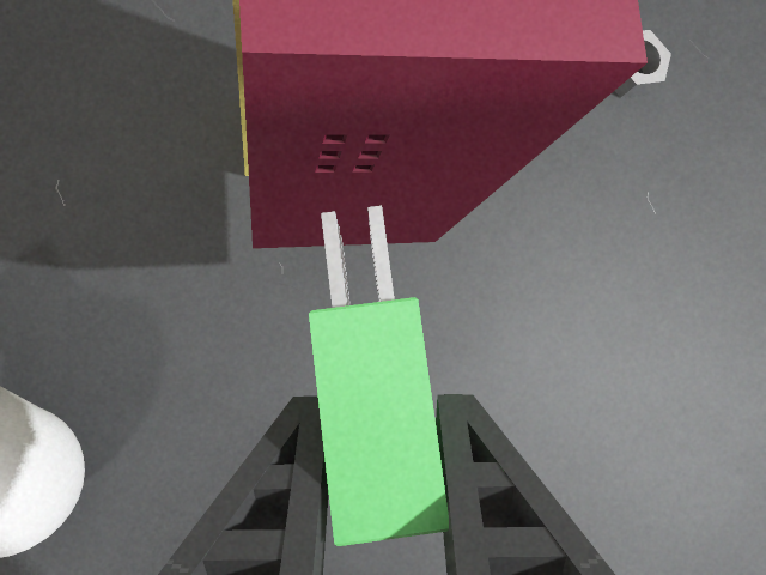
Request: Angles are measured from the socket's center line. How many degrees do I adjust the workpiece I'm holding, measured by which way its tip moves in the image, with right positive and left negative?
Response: 3°
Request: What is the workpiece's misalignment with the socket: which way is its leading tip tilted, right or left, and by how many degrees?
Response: Left, 3 degrees
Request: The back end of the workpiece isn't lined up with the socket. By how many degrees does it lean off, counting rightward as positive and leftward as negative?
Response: +3°
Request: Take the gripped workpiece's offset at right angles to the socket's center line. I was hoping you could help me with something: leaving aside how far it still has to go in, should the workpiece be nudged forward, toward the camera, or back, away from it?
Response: back
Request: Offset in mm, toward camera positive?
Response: 4.4 mm
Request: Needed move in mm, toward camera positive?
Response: -4.4 mm
